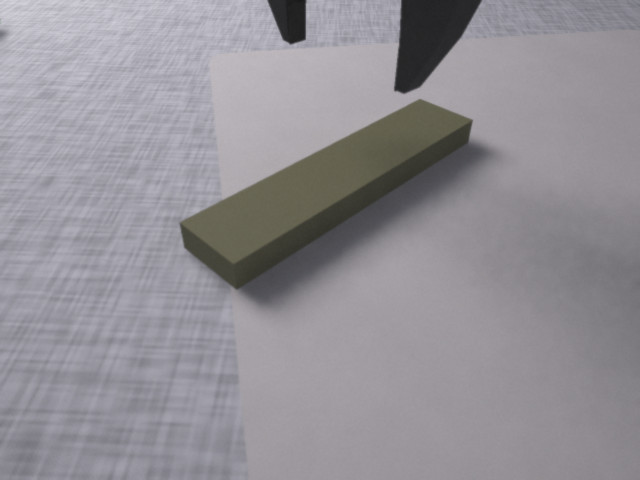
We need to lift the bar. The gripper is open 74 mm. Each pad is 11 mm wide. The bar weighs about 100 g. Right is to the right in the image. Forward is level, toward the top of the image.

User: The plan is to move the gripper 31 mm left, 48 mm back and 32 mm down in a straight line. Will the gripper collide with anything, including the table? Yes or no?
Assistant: No
